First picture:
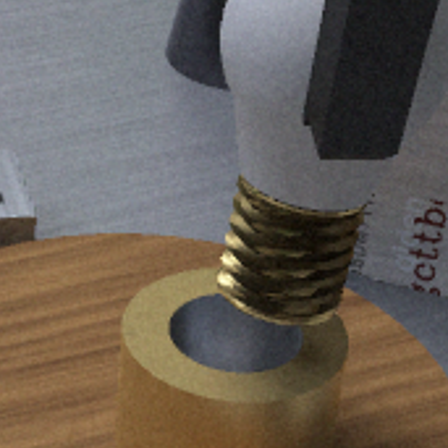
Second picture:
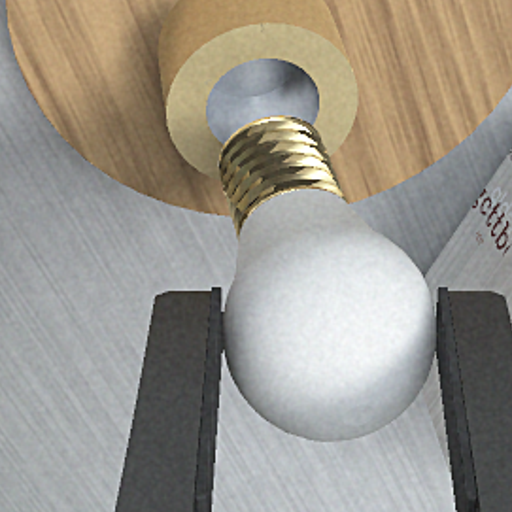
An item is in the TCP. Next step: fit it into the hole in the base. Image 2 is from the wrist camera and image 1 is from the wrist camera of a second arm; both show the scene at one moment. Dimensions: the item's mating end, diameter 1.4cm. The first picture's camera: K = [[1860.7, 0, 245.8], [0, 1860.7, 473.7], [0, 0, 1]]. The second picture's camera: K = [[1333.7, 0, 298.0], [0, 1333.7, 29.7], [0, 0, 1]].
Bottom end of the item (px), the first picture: (277, 295)
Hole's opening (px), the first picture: (235, 332)
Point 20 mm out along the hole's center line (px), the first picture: (254, 173)
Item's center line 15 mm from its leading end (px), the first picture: (307, 170)
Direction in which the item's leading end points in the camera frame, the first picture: [-0.20, 0.81, 0.55]
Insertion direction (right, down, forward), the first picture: [-0.10, 0.76, 0.64]
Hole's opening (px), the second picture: (263, 107)
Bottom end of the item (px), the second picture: (269, 154)
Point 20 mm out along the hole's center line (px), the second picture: (287, 201)
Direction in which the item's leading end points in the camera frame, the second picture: [-0.24, -0.59, 0.77]
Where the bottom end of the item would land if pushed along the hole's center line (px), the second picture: (264, 134)
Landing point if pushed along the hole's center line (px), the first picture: (272, 330)
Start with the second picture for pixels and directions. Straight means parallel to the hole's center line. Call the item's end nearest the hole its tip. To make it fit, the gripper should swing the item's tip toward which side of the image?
Right
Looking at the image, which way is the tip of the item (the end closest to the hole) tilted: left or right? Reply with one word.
left
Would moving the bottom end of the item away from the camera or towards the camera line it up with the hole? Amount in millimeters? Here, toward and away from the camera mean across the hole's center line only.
Towards, 4 mm
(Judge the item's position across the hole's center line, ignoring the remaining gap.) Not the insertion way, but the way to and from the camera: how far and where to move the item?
4 mm closer to the camera
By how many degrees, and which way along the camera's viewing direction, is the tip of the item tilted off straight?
8° toward the camera
